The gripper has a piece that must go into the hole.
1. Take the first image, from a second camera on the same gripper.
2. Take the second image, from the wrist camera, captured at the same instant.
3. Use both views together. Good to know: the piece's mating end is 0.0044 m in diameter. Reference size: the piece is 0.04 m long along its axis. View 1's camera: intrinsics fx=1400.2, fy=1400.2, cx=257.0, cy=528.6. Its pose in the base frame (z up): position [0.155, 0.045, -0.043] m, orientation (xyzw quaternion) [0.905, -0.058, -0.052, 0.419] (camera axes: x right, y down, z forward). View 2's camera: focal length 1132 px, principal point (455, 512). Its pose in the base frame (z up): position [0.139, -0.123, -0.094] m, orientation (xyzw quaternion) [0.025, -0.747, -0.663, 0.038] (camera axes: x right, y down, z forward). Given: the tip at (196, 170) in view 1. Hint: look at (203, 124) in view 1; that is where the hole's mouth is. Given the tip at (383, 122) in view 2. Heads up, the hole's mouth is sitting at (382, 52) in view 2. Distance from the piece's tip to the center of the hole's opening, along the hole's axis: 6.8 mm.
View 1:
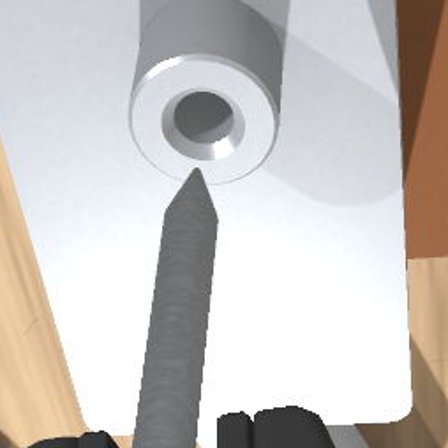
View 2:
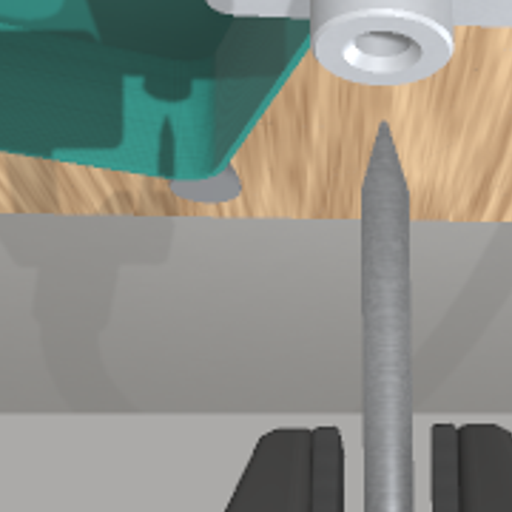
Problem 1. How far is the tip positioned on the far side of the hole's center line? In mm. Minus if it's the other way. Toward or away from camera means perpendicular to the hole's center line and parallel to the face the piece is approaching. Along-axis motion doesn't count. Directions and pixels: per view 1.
0
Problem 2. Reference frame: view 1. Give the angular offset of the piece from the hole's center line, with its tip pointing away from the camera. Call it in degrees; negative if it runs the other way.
0.2
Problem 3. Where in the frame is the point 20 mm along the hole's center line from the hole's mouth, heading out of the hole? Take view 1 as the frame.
(184, 272)
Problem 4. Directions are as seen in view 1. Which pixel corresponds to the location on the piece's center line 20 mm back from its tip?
(178, 329)
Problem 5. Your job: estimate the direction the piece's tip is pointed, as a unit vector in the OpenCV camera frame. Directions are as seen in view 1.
[0.04, -0.76, 0.65]
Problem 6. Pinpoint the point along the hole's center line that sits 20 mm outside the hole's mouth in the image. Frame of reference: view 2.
(386, 259)
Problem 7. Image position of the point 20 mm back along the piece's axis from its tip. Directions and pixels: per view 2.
(386, 332)
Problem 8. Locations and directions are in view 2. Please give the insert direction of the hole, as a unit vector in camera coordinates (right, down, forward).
[-0.02, -0.99, 0.12]
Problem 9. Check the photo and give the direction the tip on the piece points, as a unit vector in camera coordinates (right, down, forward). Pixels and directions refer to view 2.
[-0.02, -0.99, 0.12]
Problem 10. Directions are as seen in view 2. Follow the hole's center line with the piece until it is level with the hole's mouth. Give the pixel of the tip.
(382, 52)
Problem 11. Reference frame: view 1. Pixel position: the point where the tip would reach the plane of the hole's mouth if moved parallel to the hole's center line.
(202, 124)
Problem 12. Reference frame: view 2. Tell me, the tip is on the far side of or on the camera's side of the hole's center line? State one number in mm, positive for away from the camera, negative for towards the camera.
0
